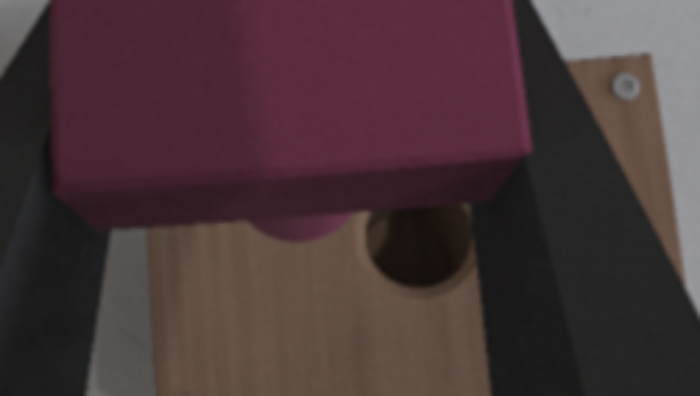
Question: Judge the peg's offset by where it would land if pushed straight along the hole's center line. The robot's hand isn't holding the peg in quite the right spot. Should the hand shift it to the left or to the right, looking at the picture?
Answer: It should shift it to the right.
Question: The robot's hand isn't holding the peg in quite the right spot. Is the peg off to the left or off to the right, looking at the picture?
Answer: It's off to the left.
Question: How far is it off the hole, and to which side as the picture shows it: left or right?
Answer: 17.5 mm to the left
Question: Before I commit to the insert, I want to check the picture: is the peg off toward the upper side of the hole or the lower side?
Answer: It's off toward the upper side in the picture.
